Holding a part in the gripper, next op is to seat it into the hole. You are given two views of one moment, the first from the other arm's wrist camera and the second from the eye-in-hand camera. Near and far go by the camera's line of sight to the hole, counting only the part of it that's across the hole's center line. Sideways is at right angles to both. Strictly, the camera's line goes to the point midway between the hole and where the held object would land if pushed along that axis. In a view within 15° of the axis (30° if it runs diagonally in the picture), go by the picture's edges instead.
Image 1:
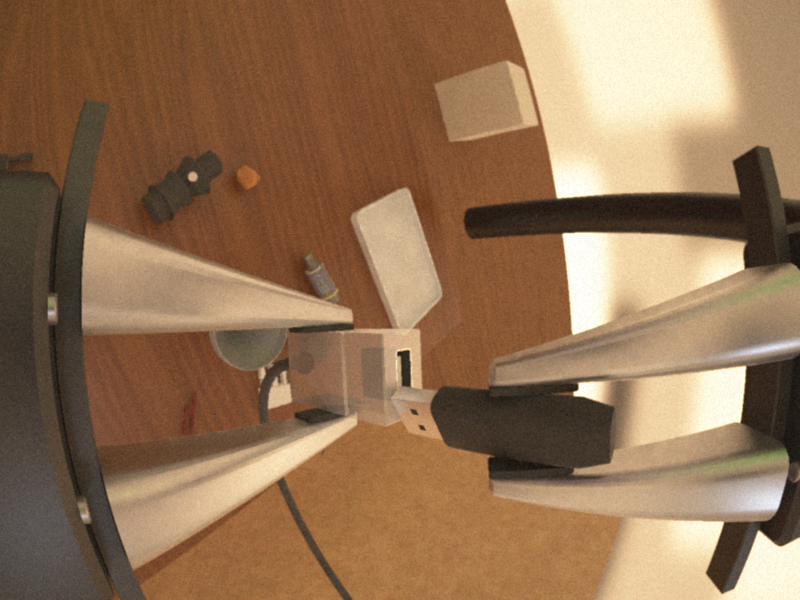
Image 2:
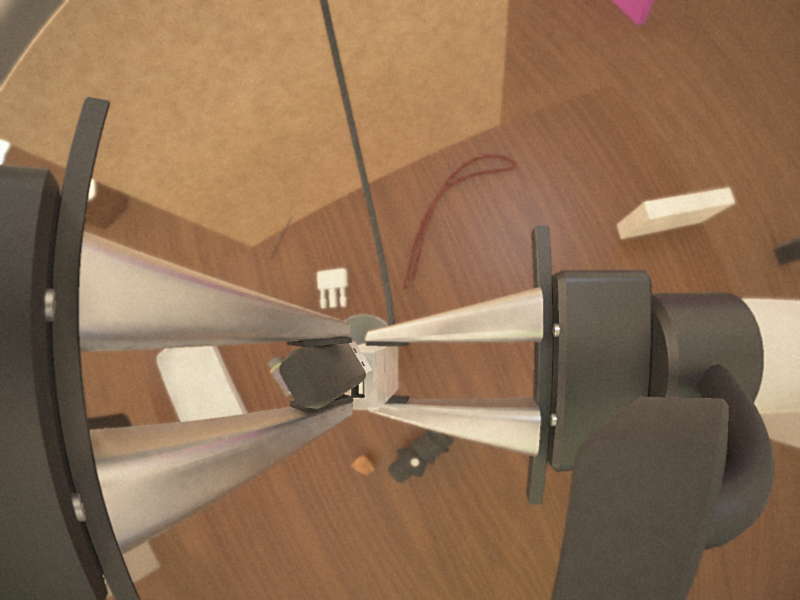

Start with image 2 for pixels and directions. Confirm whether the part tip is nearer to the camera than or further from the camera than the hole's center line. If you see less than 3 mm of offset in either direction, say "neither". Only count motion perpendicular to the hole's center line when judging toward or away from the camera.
Nearer

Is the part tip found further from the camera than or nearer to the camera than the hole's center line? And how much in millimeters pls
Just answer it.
Nearer, 4.3 mm

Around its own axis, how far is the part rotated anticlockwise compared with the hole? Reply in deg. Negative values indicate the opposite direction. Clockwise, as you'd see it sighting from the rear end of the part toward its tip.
31

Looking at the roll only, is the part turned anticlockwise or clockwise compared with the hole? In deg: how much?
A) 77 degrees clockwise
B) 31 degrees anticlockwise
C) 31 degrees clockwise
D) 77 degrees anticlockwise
B

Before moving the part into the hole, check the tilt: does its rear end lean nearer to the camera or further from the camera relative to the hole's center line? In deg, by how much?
0 degrees

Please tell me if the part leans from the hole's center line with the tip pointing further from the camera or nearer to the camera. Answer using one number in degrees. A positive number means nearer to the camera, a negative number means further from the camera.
0

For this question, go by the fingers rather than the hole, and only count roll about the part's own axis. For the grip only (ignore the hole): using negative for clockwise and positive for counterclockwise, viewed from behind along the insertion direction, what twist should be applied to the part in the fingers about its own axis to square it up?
-31°

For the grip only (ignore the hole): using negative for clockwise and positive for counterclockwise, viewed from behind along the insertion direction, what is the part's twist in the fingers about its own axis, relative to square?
31°
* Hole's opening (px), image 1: (404, 376)
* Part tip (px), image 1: (404, 409)
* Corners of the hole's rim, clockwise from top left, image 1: (396, 351), (410, 348), (412, 399), (398, 403)
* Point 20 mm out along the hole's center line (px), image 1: (478, 383)
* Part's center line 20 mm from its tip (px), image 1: (477, 421)
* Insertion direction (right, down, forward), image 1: [-0.76, 0.05, 0.65]
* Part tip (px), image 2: (358, 358)
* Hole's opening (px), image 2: (357, 381)
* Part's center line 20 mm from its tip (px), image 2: (339, 366)
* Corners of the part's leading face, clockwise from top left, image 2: (344, 347), (355, 340), (372, 369), (362, 376)
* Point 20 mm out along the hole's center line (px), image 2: (338, 392)
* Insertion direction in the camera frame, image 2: [0.18, 0.04, 0.98]
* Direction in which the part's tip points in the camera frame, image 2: [0.18, 0.04, 0.98]
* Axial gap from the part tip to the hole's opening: 0.2 mm
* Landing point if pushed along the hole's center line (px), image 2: (358, 358)
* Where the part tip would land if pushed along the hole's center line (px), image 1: (403, 409)
